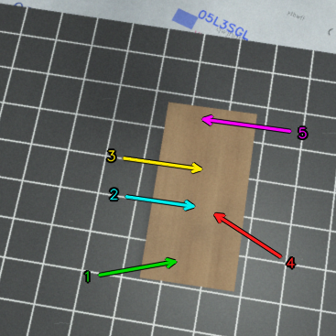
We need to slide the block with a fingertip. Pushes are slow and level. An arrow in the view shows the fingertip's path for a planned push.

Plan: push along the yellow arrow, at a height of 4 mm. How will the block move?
It slides, and turns clockwise by about 30° (seen from above).
